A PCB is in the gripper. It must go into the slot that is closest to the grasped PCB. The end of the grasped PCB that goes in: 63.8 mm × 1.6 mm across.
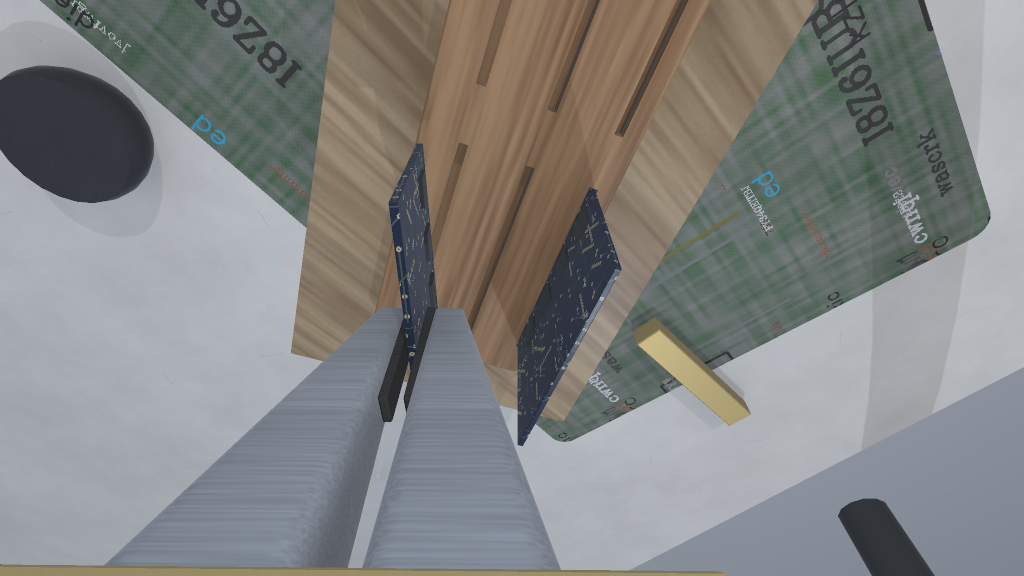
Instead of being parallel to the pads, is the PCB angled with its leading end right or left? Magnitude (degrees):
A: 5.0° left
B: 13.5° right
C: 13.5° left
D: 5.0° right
A
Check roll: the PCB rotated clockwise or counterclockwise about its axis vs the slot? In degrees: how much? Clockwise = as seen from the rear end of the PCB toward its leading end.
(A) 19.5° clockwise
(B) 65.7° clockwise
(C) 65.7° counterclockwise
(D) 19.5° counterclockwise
D
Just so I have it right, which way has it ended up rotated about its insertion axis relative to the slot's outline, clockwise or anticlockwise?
Anticlockwise
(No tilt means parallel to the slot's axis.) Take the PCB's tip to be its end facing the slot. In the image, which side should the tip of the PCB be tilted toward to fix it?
Right
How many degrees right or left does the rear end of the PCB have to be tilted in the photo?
2.7° left.
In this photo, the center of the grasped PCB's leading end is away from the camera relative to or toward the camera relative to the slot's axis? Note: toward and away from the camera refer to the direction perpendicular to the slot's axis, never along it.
toward
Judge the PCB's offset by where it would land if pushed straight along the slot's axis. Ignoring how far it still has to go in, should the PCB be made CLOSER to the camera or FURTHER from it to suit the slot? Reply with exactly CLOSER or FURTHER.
FURTHER
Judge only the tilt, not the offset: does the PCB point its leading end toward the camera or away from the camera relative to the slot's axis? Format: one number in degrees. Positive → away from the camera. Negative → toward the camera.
7.2
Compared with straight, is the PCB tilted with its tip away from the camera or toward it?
It's tilted with its tip away from the camera.
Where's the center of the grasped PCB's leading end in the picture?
(430, 254)
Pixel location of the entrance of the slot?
(435, 240)
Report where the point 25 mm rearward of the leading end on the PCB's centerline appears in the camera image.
(423, 296)
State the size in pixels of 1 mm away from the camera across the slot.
2.8
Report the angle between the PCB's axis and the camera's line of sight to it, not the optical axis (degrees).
24.4°
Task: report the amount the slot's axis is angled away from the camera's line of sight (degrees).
29.7°
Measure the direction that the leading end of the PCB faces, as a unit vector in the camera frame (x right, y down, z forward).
[-0.08, -0.47, 0.88]
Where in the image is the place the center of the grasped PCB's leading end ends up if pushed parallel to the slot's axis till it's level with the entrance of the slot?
(436, 235)
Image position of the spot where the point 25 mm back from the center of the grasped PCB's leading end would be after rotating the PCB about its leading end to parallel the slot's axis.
(415, 304)
